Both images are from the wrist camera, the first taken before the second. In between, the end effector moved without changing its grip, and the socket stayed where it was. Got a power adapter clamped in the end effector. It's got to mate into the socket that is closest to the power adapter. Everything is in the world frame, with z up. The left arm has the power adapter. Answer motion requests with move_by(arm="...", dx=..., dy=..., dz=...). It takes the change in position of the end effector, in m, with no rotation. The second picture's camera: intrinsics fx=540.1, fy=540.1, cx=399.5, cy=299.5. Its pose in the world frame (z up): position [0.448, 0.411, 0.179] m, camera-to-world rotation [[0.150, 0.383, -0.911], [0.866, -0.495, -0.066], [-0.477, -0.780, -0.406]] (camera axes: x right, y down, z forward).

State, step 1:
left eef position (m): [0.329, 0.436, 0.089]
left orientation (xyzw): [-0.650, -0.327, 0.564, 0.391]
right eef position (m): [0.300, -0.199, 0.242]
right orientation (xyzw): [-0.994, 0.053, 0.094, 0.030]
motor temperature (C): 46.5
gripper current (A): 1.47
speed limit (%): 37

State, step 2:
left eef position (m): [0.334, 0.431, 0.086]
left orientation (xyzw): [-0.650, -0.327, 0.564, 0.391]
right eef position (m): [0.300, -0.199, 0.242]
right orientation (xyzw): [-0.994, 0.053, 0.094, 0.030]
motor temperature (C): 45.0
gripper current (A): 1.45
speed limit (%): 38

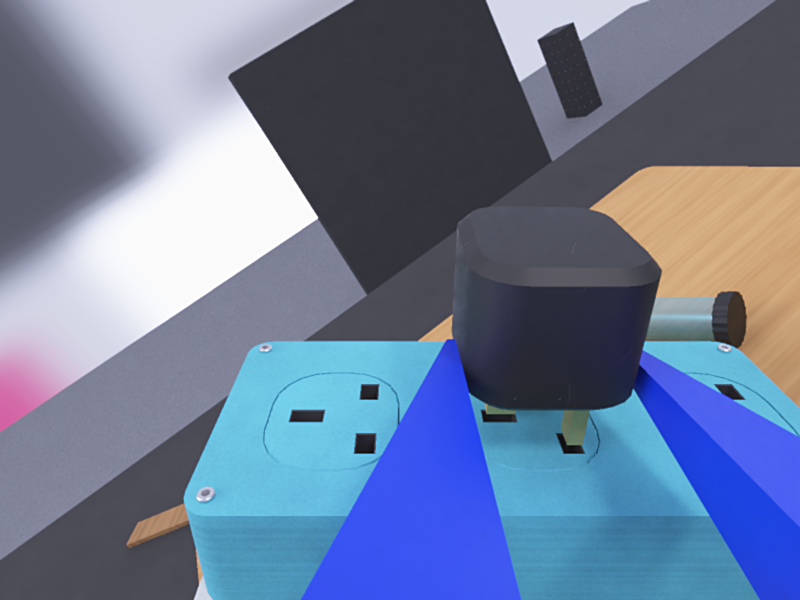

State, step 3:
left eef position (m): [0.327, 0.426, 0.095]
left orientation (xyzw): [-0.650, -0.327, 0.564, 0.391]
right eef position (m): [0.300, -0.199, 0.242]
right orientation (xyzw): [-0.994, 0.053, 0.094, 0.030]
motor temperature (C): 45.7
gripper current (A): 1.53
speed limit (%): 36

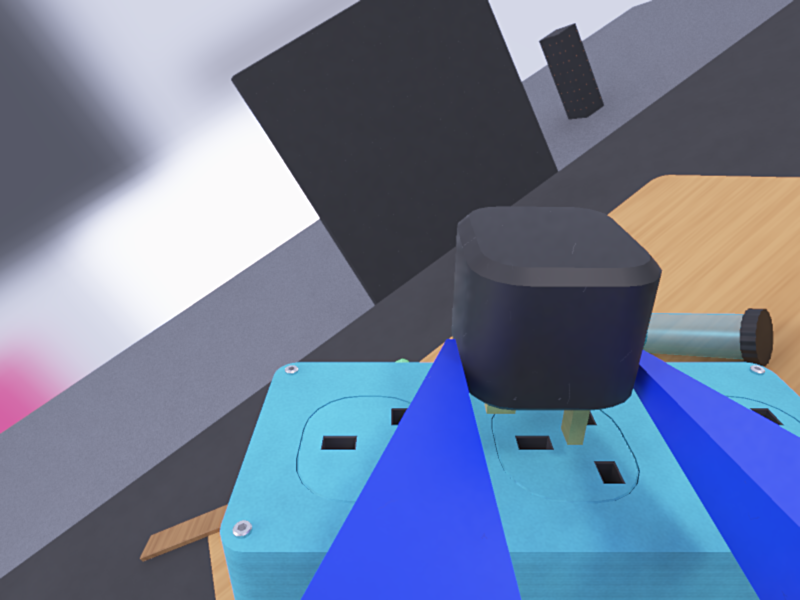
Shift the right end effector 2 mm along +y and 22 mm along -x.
move_by(arm="right", dx=-0.022, dy=0.002, dz=0.000)
